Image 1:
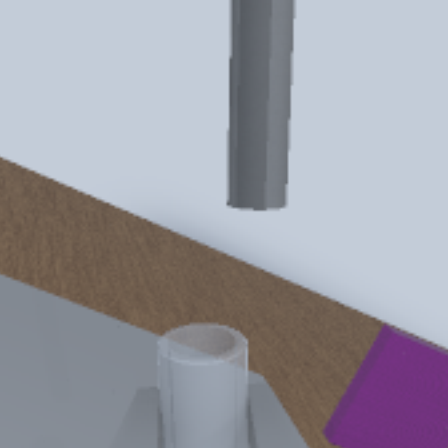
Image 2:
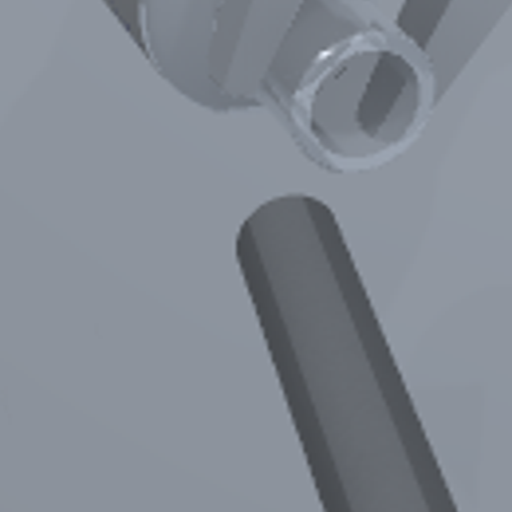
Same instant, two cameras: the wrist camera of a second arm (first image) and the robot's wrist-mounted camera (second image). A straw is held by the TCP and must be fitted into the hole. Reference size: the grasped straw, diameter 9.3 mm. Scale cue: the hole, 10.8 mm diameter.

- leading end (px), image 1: (256, 204)
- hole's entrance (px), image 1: (202, 341)
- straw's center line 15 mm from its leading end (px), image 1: (259, 106)
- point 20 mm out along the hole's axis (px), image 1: (198, 219)
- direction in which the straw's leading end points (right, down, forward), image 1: [-0.01, 0.95, 0.33]
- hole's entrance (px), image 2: (365, 104)
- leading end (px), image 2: (286, 240)
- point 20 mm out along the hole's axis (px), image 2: (431, 173)
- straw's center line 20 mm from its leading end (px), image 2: (327, 348)
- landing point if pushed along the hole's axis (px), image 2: (234, 172)
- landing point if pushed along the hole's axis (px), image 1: (256, 313)
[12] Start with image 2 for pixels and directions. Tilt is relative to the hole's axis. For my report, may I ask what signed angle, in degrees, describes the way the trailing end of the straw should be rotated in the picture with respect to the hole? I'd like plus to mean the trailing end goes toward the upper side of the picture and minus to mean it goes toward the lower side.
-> +7°
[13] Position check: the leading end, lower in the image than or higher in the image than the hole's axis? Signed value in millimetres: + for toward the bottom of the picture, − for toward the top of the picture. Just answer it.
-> 6.9
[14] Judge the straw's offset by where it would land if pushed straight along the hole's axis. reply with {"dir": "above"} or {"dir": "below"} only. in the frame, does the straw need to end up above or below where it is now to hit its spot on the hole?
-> {"dir": "above"}
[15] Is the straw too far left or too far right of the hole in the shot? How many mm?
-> Left, 11.9 mm
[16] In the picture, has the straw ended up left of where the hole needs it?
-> Yes
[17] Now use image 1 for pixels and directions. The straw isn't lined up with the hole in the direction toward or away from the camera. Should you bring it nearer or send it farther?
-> Nearer
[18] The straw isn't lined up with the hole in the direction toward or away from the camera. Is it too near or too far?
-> Too far
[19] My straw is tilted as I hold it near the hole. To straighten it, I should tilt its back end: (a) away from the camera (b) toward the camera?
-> b
